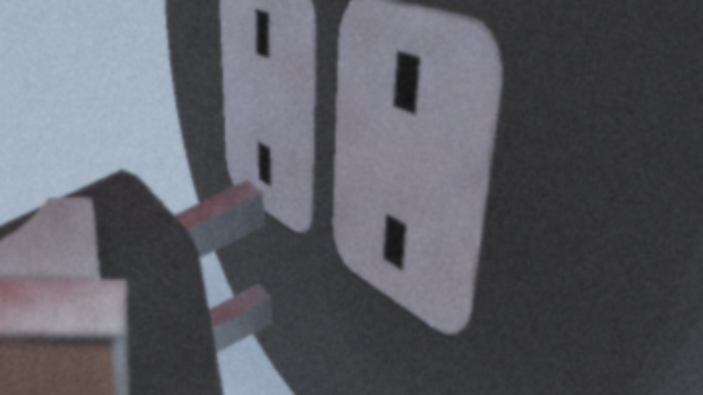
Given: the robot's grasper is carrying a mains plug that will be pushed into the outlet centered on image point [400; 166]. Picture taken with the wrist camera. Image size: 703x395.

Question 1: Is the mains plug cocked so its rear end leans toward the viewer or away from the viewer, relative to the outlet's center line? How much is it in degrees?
Away, 3 deg

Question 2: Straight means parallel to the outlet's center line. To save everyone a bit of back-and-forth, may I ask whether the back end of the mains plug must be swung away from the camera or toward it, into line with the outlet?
Toward

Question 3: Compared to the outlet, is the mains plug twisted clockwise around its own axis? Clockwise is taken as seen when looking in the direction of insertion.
Yes

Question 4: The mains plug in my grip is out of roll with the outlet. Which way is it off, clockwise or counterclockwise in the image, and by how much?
Clockwise, by 14°.

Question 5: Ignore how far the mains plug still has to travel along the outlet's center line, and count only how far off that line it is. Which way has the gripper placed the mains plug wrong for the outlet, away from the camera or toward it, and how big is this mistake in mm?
Away from the camera, 25 mm.

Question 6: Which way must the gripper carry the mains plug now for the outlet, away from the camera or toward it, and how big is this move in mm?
Toward the camera, 25 mm.

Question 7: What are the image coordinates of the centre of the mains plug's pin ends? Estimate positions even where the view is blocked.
(263, 255)

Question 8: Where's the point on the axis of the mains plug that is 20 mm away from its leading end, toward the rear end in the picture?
(154, 311)

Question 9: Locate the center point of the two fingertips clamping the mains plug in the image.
(81, 338)

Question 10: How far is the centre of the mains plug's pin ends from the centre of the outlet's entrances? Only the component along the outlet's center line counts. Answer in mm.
11 mm

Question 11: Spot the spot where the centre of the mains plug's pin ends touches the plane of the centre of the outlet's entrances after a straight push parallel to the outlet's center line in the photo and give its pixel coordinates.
(322, 240)

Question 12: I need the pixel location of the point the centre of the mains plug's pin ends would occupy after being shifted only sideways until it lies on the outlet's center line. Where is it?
(330, 182)

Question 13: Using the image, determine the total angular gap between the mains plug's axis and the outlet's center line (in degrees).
12 deg
